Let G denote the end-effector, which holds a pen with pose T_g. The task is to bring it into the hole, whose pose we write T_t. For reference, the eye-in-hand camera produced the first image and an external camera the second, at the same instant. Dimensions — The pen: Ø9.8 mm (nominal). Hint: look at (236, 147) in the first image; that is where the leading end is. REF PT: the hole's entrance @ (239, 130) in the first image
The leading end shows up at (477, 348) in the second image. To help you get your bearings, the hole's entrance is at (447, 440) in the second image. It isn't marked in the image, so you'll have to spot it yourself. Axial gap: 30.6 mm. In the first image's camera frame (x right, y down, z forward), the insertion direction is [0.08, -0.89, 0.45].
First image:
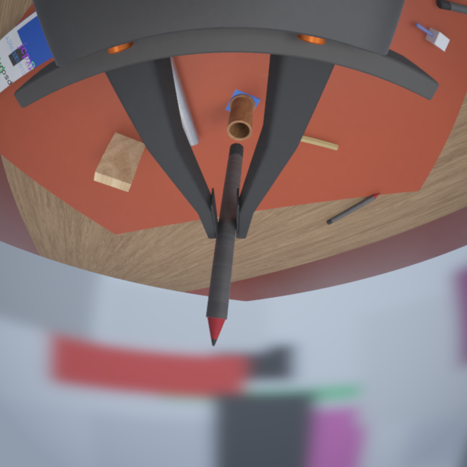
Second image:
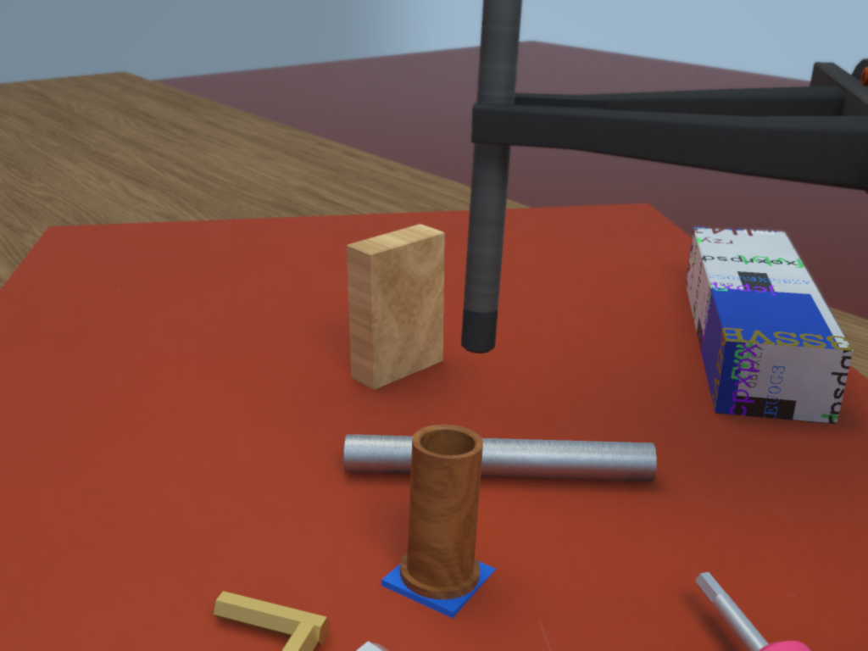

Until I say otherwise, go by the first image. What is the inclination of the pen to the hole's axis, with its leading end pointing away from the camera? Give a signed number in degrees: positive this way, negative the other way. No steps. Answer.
0
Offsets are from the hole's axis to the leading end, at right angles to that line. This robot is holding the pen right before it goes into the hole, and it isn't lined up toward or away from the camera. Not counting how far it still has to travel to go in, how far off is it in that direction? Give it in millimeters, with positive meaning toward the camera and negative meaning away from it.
+7.0 mm
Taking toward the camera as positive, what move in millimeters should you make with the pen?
-7.0 mm
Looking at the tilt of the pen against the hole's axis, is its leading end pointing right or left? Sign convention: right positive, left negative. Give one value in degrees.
+1
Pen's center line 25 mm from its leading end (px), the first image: (233, 172)
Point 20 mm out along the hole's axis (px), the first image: (237, 145)
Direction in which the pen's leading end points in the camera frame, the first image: [0.09, -0.89, 0.45]
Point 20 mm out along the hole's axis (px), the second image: (451, 379)
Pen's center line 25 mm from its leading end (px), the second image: (483, 263)
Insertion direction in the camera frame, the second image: [-0.05, 0.93, 0.35]
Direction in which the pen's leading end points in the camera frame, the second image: [-0.05, 0.94, 0.34]
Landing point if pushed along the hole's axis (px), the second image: (471, 443)
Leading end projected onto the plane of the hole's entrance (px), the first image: (239, 124)
